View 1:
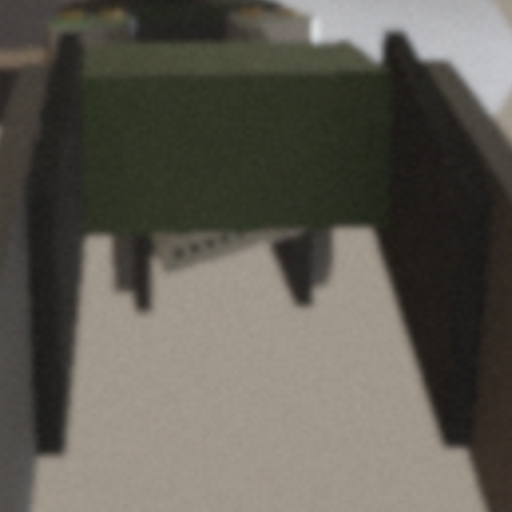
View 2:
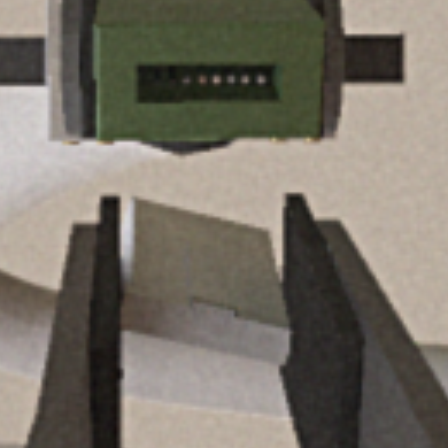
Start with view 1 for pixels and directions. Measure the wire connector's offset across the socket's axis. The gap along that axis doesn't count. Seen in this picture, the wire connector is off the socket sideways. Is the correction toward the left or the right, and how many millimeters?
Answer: Toward the left, 2.3 mm

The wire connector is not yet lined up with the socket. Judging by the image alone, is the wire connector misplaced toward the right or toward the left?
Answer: Toward the right

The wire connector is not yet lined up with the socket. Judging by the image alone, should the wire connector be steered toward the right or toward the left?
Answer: Toward the left

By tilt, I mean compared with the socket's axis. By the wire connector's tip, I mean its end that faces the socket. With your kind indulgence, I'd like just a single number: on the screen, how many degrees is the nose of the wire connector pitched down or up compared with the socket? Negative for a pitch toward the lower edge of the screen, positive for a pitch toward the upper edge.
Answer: +10°

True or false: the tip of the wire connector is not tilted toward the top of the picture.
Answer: False

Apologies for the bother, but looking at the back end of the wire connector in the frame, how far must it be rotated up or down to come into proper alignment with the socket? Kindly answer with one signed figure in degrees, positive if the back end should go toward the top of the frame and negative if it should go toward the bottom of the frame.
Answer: +10°

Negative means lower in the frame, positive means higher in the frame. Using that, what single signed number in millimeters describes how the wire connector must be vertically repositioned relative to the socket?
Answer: +17.6 mm
